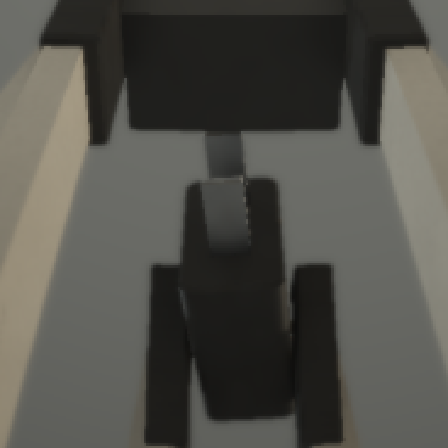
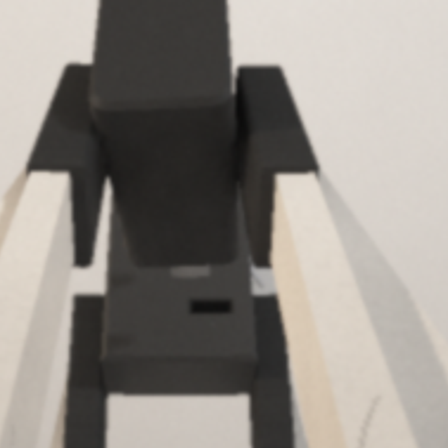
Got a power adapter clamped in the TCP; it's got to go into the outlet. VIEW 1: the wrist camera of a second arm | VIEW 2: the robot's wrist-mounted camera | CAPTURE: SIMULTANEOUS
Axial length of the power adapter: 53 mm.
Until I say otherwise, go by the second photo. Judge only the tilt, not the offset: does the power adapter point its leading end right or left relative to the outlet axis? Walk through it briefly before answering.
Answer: Leading end at [190, 242]
50 mm back along its center line: [163, 36]
If it were straight, that would be at [197, 33]
The difference has a component of 33.4 px left
At about 7.91 px/mm, that's 33.4 / 7.91 = 4.2 mm
Its back end leans asin(4.2 / 50) = 5° that way, so its leading end points right
Answer: right
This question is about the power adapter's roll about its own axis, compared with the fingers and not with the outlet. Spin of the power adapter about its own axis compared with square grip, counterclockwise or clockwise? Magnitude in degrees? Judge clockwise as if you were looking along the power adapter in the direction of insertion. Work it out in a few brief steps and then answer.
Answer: Across its leading end, its midline runs from [172, 243] to [208, 241]
Square in the fingers, that would run from [172, 243] to [208, 241]
So it's rolled about 0°
Answer: 0°
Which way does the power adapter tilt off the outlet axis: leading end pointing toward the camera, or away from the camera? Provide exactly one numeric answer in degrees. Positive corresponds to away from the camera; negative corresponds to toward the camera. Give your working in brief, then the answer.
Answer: If it were straight, the power adapter would be seen about 32° from end-on
It's seen about 31° from end-on
Its back end leans 32 - 31 = 1° toward the camera, so its leading end points away from the camera
Answer: 1
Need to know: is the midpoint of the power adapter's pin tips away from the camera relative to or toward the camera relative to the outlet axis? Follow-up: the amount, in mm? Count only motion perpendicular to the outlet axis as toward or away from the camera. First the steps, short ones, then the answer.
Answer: The second photo: leading end at [190, 242], outlet at [210, 276]
The first photo: leading end at [222, 154], outlet at [194, 67]
Let g be the gap along the axis, d the offset away from the second photo's camera, and s the offset to the right in the second photo
s ≈ -3.9 mm
In the second photo it looks 5.8 mm out along the axis: 0.49 g + 0.87 d + 0.02 s = 5.8
In the first photo it looks 13.9 mm out along the axis: 0.85 g - 0.52 d + 0.01 s = 13.9
Solving: g = 15.3 mm, d = -1.8 mm
Answer: 1.8 mm toward
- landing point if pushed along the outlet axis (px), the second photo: [189, 284]
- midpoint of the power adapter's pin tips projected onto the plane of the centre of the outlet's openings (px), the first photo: [221, 72]
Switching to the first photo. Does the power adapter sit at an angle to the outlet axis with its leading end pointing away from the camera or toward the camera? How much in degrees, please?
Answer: 1° away
